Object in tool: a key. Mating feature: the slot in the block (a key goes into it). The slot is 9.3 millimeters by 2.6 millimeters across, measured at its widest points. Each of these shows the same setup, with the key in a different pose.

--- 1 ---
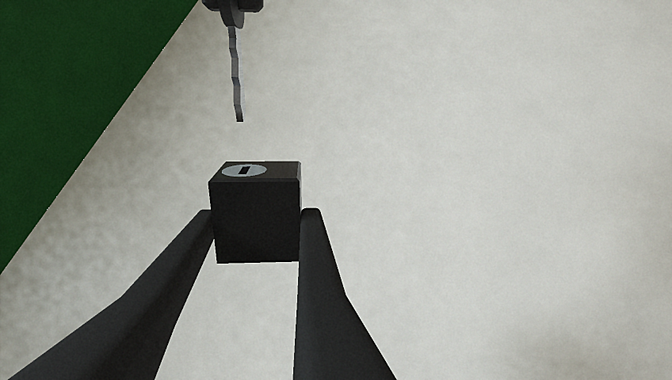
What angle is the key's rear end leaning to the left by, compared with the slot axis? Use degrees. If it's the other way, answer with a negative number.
0
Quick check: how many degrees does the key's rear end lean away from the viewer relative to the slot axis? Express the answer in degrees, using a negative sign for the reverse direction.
0
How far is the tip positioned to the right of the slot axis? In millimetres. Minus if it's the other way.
0.0
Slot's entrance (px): (244, 170)

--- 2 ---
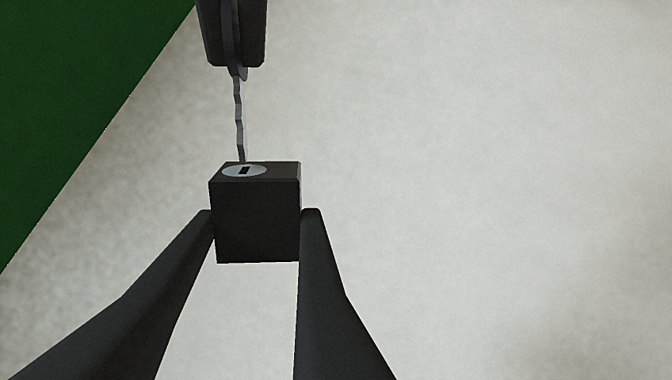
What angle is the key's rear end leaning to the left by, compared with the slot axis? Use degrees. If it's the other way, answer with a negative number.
-1
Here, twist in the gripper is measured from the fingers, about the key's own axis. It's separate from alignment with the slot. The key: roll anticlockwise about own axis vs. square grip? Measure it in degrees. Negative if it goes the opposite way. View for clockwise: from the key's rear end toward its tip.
-1
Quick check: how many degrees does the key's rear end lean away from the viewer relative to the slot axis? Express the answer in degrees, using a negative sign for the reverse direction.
15
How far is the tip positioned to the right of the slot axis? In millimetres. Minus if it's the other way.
-0.2
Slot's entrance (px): (244, 170)

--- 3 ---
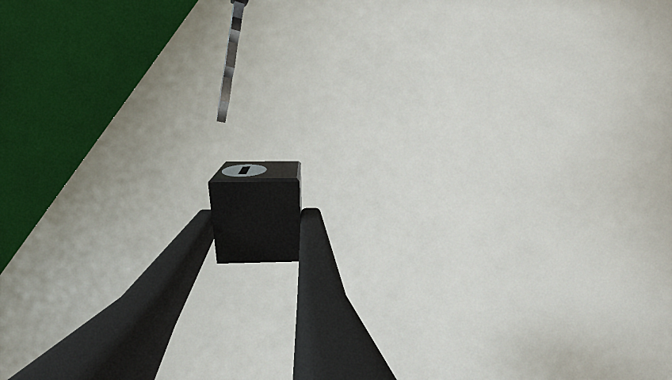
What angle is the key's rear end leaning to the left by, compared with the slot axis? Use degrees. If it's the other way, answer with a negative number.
-13
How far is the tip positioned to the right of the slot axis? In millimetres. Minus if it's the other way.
-5.5
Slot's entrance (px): (244, 170)

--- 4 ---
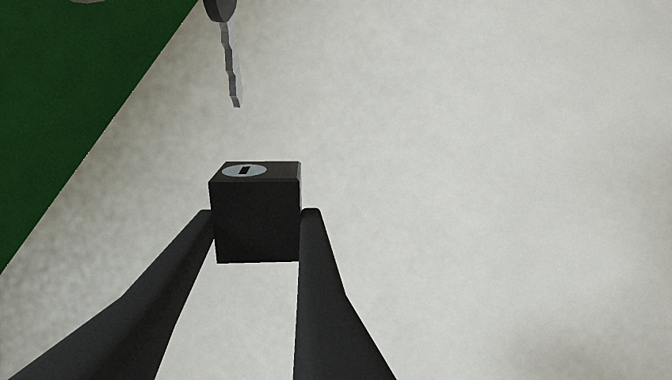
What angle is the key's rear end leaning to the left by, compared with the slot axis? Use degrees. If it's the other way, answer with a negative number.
3
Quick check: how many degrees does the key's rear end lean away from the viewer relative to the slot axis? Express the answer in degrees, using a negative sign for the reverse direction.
-25
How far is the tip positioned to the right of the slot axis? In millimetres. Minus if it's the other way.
-0.5
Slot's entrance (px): (244, 170)

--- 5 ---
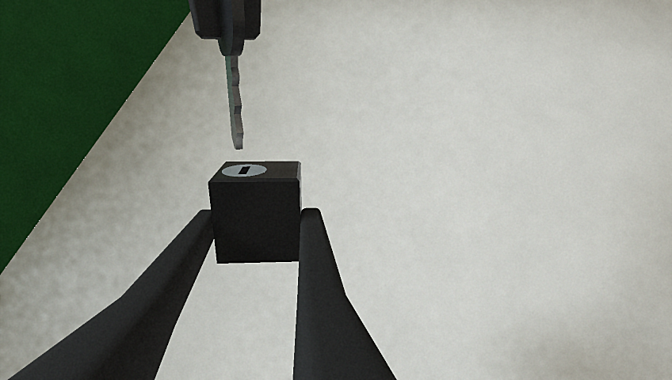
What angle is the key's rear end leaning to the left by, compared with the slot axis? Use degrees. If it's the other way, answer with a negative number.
0
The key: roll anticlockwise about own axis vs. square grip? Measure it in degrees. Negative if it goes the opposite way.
8
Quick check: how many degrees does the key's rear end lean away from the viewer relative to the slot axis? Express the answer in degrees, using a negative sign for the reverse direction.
0
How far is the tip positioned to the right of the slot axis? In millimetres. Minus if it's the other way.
-1.3
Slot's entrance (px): (244, 170)

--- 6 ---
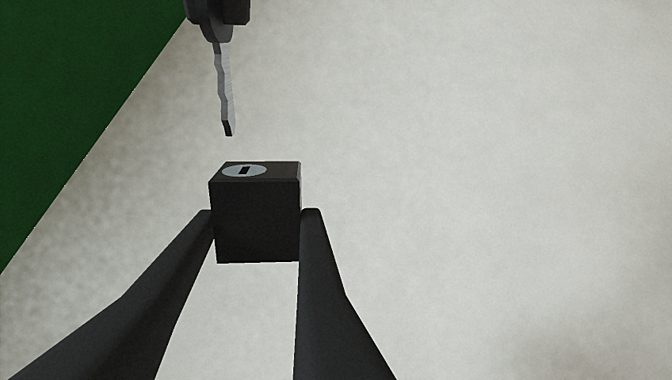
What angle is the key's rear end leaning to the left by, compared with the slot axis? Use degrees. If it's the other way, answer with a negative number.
1
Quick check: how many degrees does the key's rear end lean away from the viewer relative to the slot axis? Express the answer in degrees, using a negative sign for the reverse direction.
-3
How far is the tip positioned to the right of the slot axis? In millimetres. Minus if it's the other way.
-3.7
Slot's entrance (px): (244, 170)

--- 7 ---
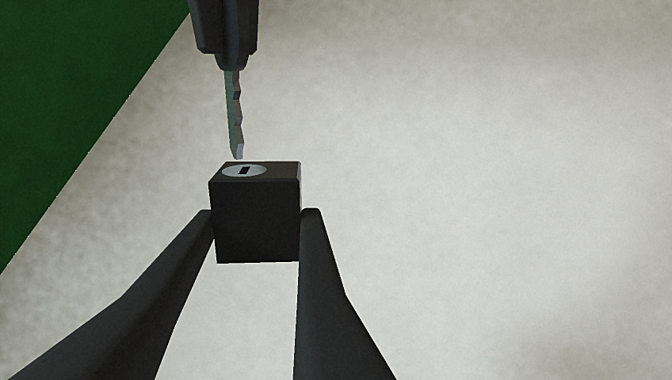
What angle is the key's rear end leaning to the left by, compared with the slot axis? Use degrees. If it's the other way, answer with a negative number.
0
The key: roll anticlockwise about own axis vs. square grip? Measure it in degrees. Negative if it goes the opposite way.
0
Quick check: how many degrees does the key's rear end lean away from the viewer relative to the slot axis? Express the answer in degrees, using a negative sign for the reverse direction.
1
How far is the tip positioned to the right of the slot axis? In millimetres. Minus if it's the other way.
-1.8
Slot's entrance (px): (244, 170)

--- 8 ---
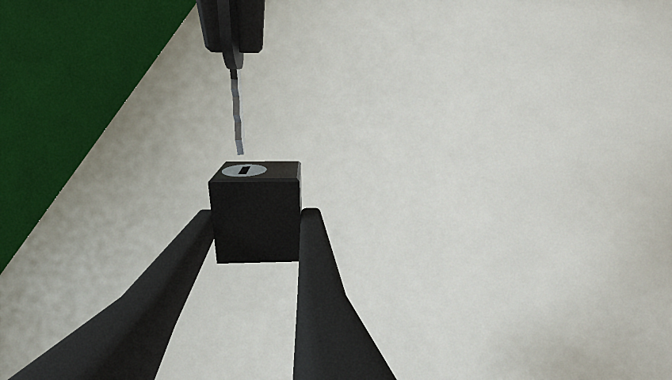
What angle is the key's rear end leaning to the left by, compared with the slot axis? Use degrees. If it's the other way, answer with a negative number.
0
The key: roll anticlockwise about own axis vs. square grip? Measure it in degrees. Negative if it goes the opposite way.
0
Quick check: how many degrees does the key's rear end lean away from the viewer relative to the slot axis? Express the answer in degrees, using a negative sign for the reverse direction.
0
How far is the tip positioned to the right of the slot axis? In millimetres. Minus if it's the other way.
-0.7
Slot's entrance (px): (244, 170)
